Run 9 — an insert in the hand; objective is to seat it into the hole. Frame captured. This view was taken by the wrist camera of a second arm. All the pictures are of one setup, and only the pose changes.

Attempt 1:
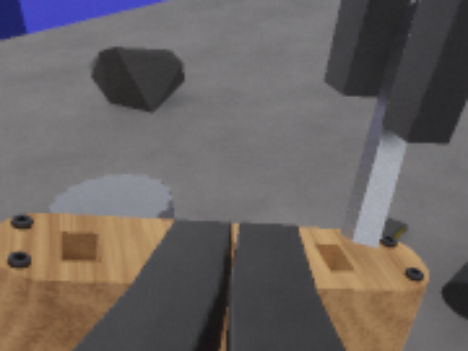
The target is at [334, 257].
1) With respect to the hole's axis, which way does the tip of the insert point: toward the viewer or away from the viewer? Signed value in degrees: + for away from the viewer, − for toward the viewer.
-22
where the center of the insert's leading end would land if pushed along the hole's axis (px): [353, 256]

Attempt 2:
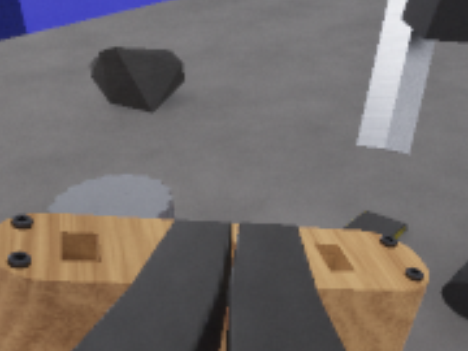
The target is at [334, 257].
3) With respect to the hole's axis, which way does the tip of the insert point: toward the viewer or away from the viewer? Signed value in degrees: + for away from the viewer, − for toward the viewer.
-22
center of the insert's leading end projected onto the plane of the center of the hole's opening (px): [348, 258]

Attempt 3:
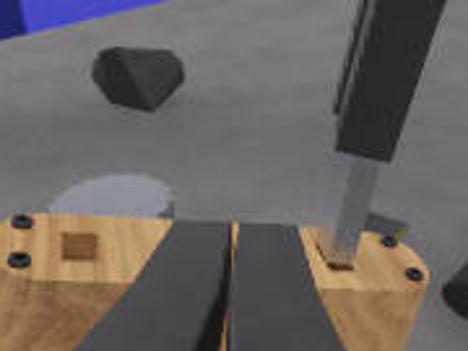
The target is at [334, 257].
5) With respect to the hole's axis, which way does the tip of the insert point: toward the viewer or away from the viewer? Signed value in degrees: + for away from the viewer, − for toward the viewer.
-3
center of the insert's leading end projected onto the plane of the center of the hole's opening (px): [332, 253]

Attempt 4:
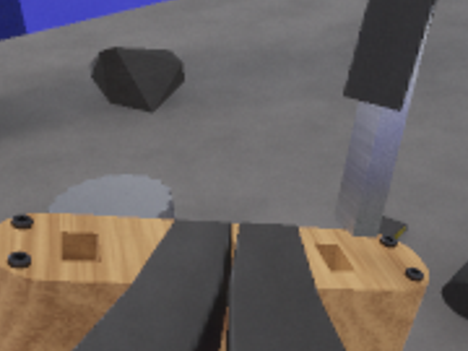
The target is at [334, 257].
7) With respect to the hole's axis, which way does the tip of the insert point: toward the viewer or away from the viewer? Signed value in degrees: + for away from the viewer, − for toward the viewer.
-6
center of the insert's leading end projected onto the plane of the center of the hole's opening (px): [346, 253]

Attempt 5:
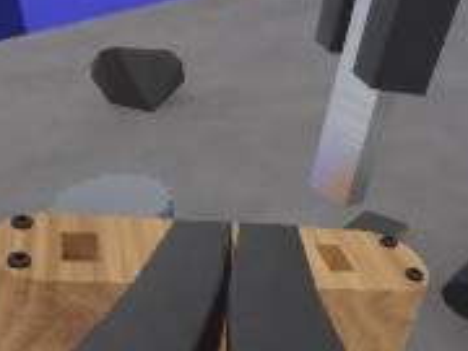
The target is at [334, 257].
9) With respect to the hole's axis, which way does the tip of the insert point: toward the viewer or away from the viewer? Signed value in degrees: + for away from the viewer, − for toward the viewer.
0
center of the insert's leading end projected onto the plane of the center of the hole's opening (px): [320, 247]

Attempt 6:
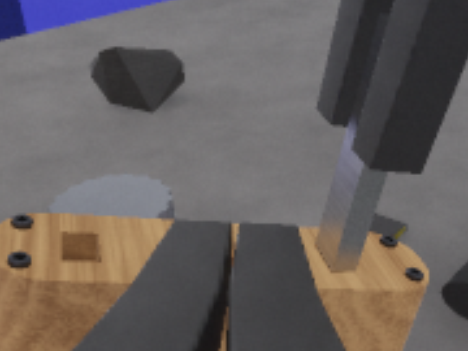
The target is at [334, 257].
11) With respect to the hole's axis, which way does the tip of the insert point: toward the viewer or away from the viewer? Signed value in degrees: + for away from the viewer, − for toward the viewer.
0
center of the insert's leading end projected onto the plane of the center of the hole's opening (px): [334, 257]

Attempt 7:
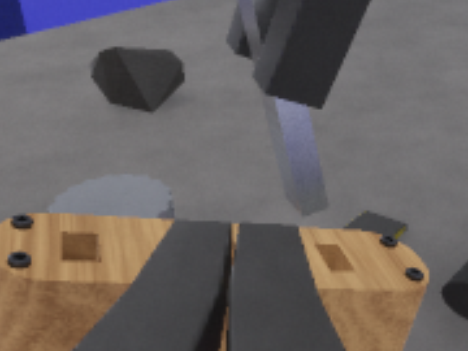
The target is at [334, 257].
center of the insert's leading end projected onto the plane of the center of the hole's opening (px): [292, 256]

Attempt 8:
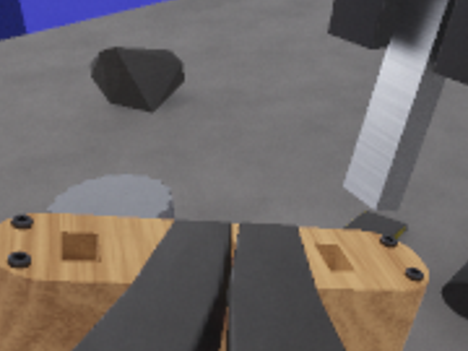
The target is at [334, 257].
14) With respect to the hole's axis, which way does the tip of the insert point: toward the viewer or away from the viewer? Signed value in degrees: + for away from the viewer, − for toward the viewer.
-5
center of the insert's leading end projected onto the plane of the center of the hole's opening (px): [345, 277]
